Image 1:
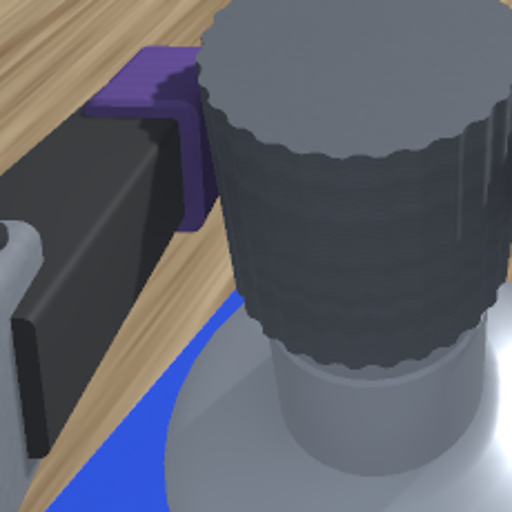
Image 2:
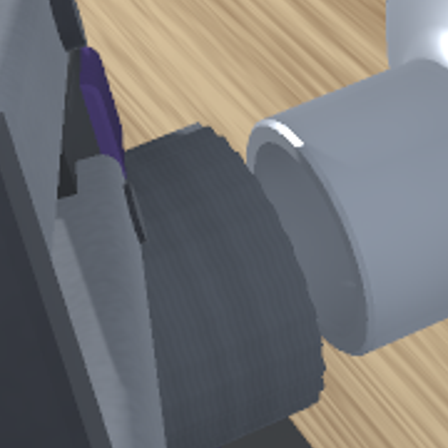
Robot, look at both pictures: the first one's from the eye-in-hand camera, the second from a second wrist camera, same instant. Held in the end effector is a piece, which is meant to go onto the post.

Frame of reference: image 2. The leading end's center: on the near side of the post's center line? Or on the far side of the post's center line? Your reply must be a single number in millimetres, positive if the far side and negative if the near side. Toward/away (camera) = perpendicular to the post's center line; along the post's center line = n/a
0.0
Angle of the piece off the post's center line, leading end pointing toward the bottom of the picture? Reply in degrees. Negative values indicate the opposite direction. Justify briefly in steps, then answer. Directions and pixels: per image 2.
Leading end at [248, 264]
10 mm back along its center line: [154, 303]
If it were straight, that would be at [154, 303]
The difference has a component of 0.0 px toward the bottom of the picture
At about 10.72 px/mm, that's 0.0 / 10.72 = 0.0 mm
Its rear end leans asin(0.0 / 10) = 0° that way
Answer: 0
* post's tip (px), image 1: [377, 283]
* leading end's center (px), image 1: [374, 247]
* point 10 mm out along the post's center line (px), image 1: [374, 221]
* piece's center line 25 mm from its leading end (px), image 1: [364, 65]
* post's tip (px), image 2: [303, 239]
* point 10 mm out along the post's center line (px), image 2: [211, 278]
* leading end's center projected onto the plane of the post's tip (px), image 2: [304, 241]
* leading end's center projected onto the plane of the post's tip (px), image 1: [375, 284]
